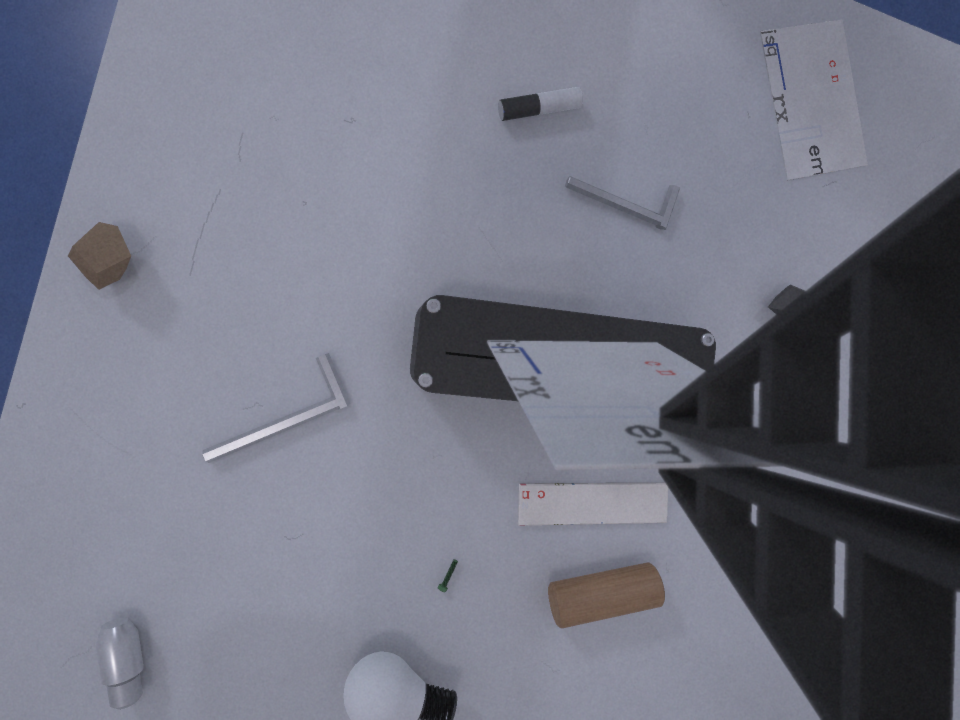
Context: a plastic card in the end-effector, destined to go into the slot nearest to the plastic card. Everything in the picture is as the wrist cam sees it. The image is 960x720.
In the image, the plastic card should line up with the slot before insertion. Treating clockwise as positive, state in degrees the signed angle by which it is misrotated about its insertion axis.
-6°
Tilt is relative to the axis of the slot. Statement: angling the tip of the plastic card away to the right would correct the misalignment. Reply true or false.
false
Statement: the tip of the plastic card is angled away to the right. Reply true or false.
true
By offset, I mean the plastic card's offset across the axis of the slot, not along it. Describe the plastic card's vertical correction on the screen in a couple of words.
Move it down
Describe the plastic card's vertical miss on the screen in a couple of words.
Too far up
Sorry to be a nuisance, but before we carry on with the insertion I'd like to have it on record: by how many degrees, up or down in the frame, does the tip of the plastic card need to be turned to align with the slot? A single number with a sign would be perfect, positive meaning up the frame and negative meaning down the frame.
-15°
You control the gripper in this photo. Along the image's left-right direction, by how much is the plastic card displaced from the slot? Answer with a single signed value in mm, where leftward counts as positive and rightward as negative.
-3.2 mm
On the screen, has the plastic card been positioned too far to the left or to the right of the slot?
It has been positioned too far to the right.
